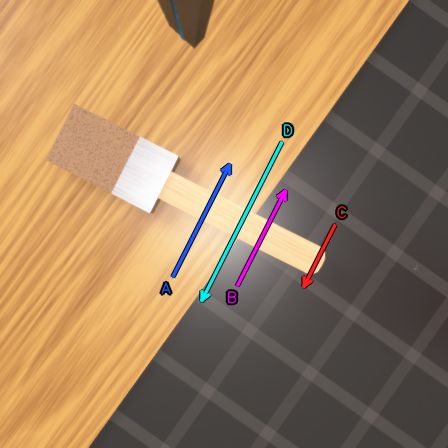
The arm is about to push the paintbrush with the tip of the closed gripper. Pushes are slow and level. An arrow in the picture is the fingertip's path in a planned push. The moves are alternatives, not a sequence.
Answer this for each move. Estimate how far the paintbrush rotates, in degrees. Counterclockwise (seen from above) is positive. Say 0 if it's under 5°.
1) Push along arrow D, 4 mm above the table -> -37
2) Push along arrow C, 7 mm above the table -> -12
